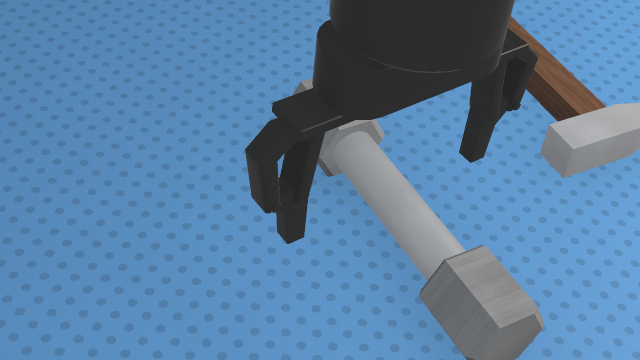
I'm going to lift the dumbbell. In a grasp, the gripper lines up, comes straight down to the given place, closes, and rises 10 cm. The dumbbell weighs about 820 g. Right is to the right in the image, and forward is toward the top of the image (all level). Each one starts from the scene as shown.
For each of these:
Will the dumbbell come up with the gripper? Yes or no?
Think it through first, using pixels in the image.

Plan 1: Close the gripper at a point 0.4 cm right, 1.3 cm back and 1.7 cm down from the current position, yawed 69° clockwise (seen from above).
Open fingertips: (305, 188) and (481, 284)
Their height above the table: 2.3 cm
Way in: a finger hits the dumbbell at (492, 256).
Answer: No

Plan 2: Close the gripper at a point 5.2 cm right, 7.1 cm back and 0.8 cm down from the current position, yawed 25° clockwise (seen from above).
Open fingertips: (395, 331) and (612, 314)
Their height above the table: 3.1 cm
Way in: clear.
The fingers overlap it by 0.8 cm from their tips.
They meet a corner or a slope.
That's too steep for friction to hold.
Answer: No
